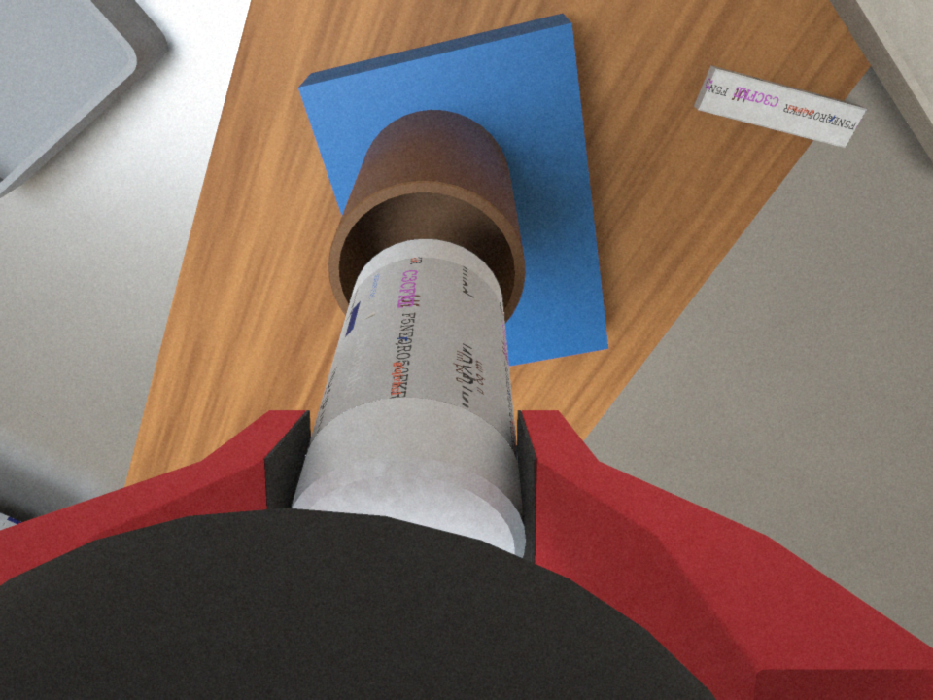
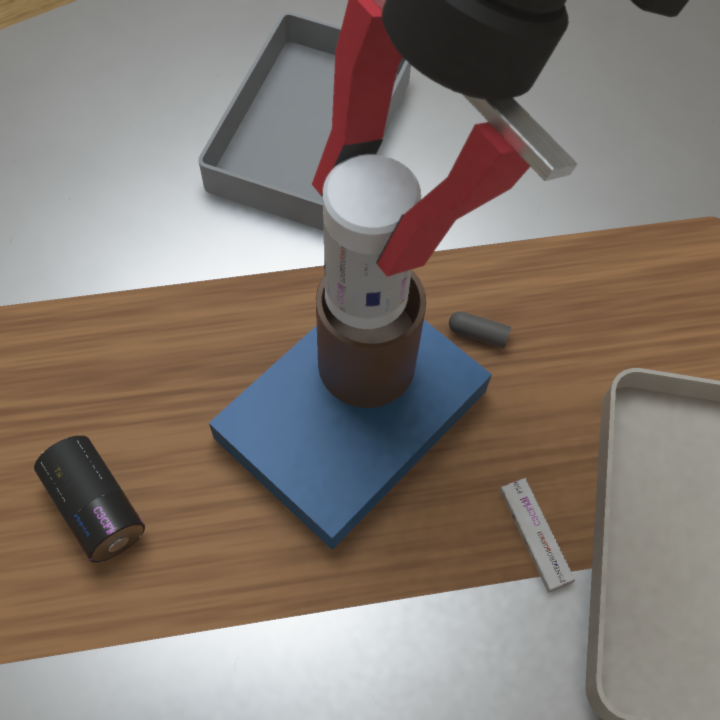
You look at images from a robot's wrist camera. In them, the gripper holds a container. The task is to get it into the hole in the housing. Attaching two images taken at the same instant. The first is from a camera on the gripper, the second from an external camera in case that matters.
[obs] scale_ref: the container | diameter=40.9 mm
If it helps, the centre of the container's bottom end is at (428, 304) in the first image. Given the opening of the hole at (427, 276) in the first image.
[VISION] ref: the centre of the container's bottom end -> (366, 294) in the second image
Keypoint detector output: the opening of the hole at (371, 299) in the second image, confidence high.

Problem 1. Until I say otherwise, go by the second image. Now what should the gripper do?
It's lined up and straight, so slide it straight in.
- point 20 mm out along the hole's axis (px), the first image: (423, 313)
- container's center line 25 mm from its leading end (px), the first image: (423, 356)
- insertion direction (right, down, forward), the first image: [0.00, -0.56, 0.83]
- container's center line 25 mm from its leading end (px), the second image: (367, 267)
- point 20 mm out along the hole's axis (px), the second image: (372, 278)
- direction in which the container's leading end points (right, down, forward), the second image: [-0.02, 0.45, 0.89]
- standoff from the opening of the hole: 9.2 mm
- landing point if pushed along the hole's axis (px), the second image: (365, 304)
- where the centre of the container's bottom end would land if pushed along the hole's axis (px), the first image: (429, 288)
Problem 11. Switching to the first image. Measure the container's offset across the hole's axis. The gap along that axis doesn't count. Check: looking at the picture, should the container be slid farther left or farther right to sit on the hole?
Farther left
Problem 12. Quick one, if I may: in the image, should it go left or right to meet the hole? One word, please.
left
